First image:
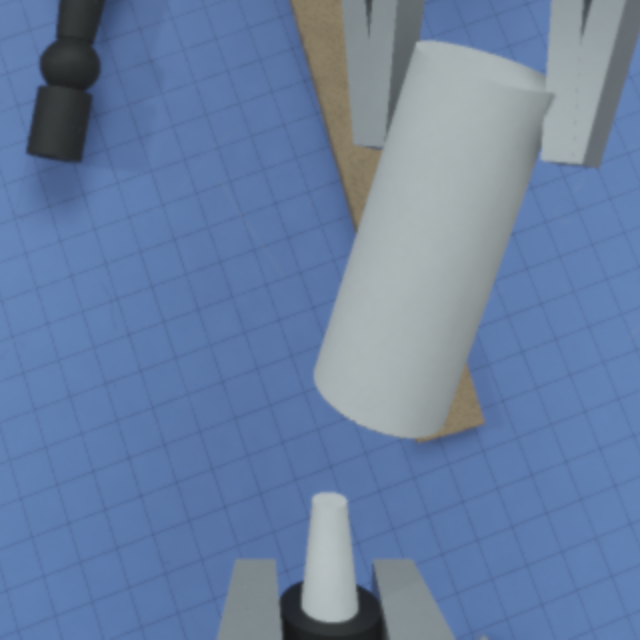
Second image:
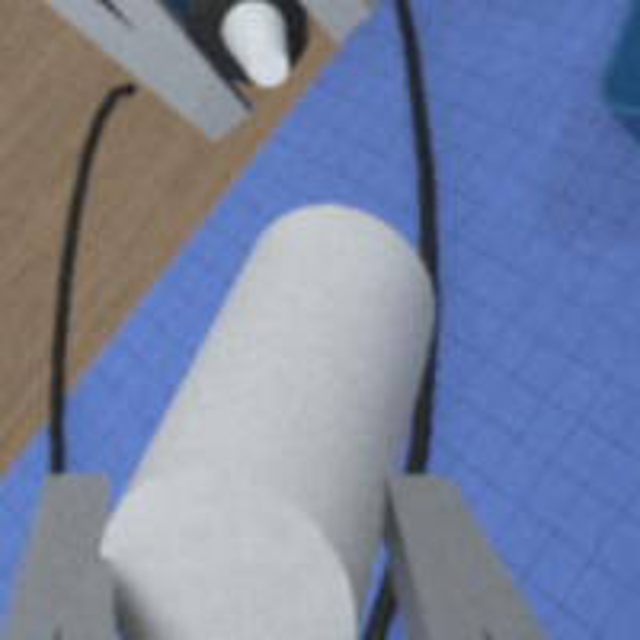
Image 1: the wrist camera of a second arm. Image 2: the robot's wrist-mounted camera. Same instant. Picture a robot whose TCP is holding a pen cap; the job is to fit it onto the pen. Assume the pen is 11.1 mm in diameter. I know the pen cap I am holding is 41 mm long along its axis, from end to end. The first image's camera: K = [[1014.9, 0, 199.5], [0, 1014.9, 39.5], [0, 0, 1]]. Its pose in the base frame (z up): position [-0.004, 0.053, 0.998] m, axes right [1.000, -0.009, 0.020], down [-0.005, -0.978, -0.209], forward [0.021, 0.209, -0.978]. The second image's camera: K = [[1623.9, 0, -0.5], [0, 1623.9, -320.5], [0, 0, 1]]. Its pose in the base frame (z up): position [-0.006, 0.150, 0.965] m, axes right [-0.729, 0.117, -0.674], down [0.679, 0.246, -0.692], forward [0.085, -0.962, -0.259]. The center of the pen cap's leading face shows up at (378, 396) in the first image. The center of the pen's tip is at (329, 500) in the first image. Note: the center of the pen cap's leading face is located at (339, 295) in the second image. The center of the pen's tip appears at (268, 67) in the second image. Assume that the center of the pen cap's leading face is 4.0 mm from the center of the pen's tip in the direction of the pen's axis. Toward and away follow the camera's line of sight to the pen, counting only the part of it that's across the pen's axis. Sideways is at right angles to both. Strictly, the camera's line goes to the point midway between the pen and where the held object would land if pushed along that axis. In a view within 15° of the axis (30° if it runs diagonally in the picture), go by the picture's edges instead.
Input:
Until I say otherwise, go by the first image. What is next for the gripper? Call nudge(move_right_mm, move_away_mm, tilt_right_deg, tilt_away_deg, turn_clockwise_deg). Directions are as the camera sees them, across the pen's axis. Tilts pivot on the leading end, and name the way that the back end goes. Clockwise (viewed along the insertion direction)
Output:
nudge(-5.1, -18.0, -16, 10, 0)
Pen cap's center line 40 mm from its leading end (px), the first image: (485, 71)
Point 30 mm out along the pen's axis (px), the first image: (328, 196)
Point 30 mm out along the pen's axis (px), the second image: (325, 213)
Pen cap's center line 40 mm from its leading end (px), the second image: (226, 588)
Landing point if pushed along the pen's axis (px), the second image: (331, 273)
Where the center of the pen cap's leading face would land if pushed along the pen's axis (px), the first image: (378, 430)
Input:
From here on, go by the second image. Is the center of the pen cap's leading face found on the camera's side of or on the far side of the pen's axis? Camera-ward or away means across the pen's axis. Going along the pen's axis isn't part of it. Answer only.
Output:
Far side
